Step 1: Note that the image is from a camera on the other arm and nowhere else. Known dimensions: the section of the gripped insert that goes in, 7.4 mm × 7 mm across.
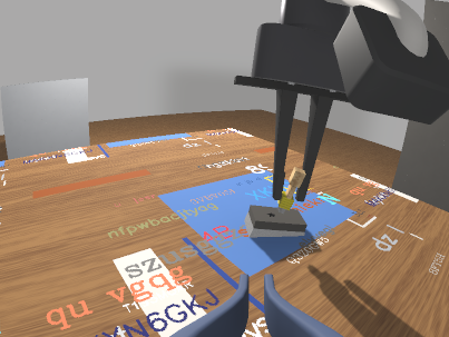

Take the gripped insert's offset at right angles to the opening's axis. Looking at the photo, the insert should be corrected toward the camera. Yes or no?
No
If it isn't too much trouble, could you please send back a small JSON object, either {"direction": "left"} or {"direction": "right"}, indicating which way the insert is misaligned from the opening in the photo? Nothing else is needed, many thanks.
{"direction": "right"}
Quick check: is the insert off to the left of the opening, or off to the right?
It's off to the right.
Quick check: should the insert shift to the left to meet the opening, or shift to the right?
It should shift to the left.
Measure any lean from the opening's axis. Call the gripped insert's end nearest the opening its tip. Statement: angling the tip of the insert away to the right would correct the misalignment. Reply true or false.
true
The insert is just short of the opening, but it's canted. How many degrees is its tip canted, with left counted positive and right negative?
+9°
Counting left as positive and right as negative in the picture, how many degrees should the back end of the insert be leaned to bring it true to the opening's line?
9°
